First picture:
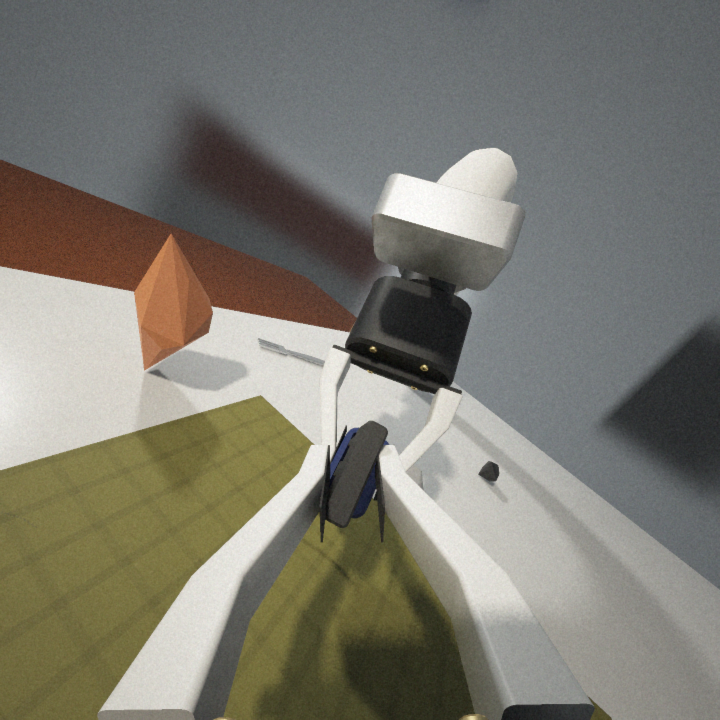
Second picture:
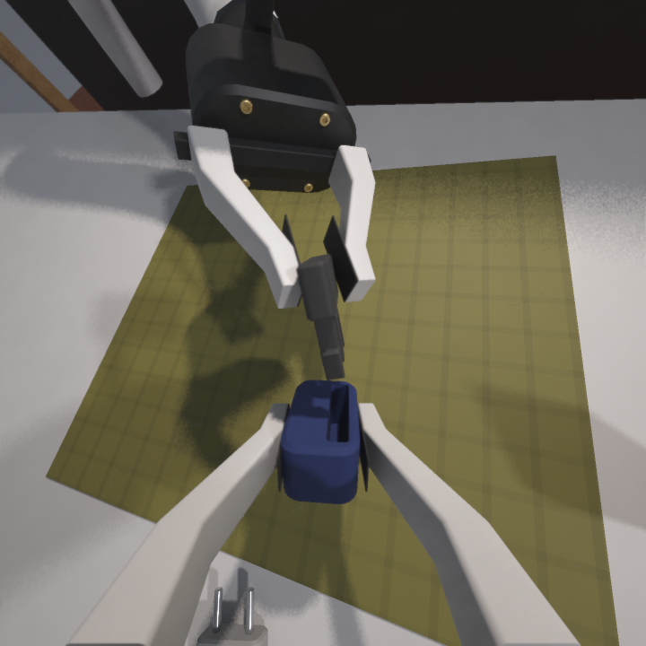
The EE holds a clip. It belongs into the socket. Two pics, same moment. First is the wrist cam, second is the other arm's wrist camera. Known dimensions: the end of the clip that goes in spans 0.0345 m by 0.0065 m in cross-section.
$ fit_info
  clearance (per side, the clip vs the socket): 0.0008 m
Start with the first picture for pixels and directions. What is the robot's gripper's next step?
Tilt the clip's tail end 9.6 degrees left and 6.5 degrees toward the top of the picture, pivoting on its leading end. Shift the clip 1.6 mm right and 6.3 mm toward the top of the picture. Then push it straight in.
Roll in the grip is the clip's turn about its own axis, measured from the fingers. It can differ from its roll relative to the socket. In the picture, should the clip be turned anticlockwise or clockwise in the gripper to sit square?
anticlockwise
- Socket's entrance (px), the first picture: (346, 463)
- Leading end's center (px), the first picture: (342, 471)
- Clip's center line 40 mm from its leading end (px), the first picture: (358, 470)
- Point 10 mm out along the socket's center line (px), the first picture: (346, 460)
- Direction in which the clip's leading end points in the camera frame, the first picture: [-0.20, 0.35, 0.92]
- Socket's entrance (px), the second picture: (339, 408)
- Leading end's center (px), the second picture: (336, 359)
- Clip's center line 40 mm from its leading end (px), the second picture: (316, 259)
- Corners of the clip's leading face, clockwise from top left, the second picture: (330, 346), (344, 343), (345, 377), (326, 380)
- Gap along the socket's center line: 18.4 mm
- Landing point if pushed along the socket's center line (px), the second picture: (336, 398)
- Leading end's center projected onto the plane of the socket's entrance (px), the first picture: (343, 475)
